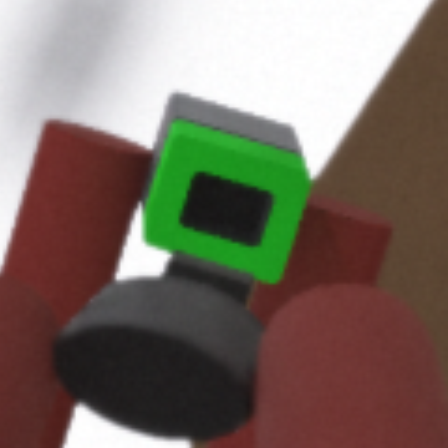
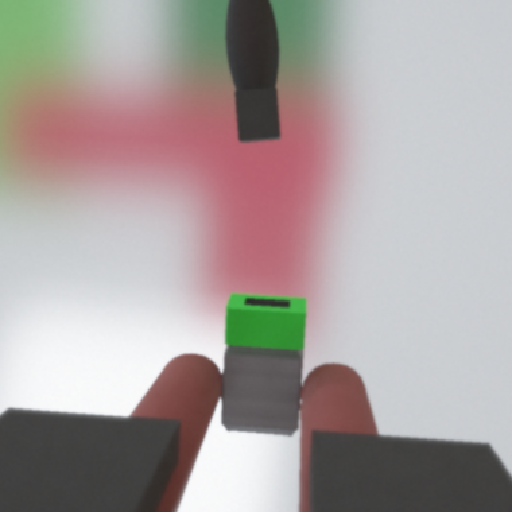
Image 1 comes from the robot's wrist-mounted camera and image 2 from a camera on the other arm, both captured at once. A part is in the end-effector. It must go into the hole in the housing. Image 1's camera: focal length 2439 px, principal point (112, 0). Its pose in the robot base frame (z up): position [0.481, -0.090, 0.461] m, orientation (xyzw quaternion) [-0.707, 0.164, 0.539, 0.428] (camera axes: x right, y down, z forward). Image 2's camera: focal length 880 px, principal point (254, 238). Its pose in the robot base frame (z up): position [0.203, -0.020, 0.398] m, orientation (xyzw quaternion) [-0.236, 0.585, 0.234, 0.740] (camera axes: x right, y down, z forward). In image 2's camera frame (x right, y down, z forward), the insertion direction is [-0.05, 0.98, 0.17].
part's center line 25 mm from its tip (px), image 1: (186, 322)
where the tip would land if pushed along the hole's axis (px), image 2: (251, 302)

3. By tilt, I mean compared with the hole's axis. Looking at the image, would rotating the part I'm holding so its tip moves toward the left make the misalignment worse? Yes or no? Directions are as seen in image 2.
No

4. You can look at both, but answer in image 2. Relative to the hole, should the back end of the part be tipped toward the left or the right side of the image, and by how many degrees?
Toward the right side, 8 degrees
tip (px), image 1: (206, 288)
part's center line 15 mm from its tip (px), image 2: (253, 56)
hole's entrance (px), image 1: (226, 209)

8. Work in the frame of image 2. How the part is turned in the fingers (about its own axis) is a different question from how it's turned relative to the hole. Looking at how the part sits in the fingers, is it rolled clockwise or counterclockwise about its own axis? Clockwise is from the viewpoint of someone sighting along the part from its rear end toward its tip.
clockwise
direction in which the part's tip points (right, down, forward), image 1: [0.10, 0.01, 0.99]

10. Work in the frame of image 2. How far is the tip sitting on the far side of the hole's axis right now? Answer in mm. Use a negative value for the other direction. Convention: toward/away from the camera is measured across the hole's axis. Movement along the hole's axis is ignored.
-0.3

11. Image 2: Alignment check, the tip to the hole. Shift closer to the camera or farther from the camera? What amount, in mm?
0.3 mm farther
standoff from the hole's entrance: 29.9 mm
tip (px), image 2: (260, 140)
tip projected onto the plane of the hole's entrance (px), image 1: (196, 205)
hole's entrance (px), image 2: (267, 302)

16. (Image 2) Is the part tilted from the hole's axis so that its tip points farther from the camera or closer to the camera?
closer

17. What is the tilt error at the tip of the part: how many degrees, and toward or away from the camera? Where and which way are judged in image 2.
8° toward the camera
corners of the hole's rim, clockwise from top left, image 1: (194, 169), (277, 193), (259, 249), (176, 225)
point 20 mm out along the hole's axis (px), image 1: (235, 263)
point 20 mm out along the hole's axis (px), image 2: (273, 195)

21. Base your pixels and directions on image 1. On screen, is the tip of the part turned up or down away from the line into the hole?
down

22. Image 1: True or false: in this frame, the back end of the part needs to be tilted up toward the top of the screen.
False
